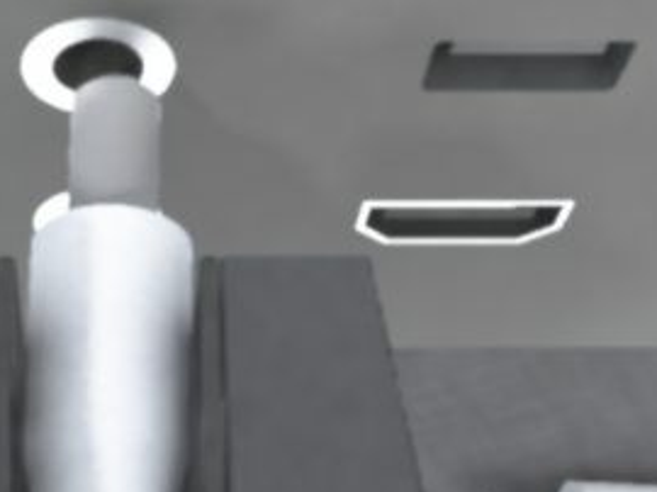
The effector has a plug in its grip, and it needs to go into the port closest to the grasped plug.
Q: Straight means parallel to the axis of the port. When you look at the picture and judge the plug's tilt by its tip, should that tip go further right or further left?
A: The tip should go further left.

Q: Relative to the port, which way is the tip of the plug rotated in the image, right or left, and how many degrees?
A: Right, 1.9 degrees

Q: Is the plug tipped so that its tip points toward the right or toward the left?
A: Its tip points toward the right.

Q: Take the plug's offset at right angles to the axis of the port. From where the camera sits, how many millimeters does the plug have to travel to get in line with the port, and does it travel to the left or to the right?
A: 1 mm, to the left
